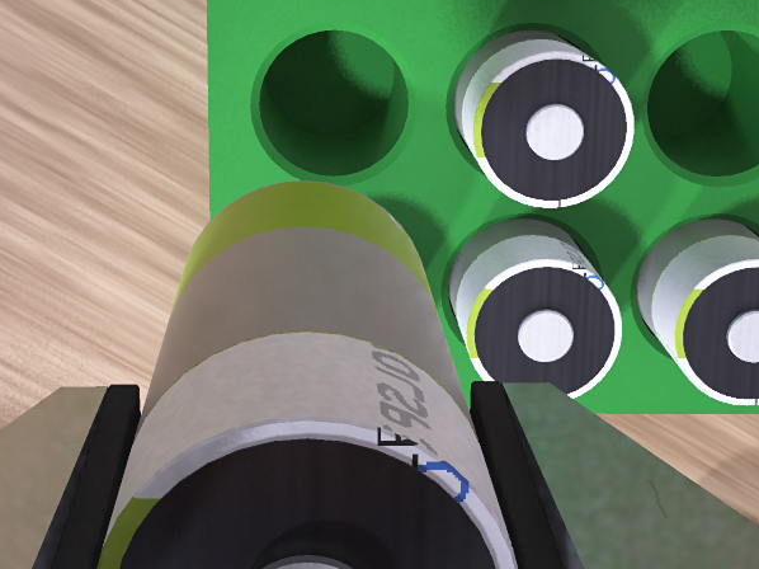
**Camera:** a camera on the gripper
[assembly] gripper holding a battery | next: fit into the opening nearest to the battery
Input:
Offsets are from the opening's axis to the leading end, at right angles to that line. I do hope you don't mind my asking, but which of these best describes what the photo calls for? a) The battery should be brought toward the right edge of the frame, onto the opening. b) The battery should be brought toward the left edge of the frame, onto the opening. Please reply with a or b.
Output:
a
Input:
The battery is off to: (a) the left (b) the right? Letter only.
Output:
a
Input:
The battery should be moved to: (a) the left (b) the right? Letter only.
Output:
b
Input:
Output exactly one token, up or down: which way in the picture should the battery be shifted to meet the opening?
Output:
up
